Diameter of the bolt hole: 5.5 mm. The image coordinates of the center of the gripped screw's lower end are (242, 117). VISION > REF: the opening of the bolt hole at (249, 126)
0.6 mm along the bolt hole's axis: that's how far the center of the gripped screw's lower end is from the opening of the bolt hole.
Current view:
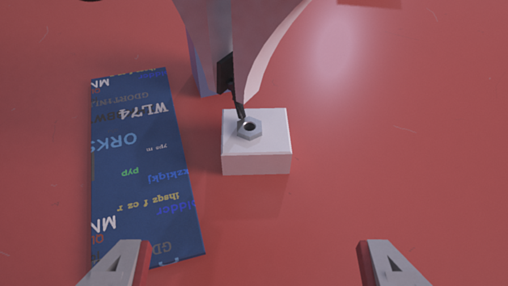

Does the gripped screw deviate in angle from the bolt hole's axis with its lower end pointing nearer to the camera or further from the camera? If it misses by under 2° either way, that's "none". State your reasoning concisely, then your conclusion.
If it were straight, the gripped screw would be seen about 45° from end-on
It's seen about 55° from end-on
Its rear end leans 55 - 45 = 10° further from the camera, so its lower end points nearer to the camera
Answer: Nearer
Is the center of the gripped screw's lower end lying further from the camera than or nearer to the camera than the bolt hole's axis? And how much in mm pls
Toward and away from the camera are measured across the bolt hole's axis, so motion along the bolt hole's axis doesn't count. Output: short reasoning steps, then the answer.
Lower end at (242, 117), bolt hole at (249, 126)
Gap along the axis ≈ 0.6 mm
Pushed straight in, it lands at (242, 117)
Its miss has a component of 8.4 px further from the camera
Scale that way ≈ 1.52 px/mm
Offset = 8.4 / 1.52 = 5.5 mm
Answer: Further, 5.5 mm
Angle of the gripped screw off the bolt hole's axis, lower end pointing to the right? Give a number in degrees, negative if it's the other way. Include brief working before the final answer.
Lower end at (242, 117)
20 mm back along its center line: (232, 80)
If it were straight, that would be at (241, 84)
The difference has a component of 8.8 px to the left
At about 2.28 px/mm, that's 8.8 / 2.28 = 3.9 mm
Its rear end leans asin(3.9 / 20) = 11° that way, so its lower end points to the right
Answer: +11
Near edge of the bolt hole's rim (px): (249, 130)
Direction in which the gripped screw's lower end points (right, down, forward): [0.19, 0.75, 0.63]
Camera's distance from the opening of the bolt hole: 17.0 cm
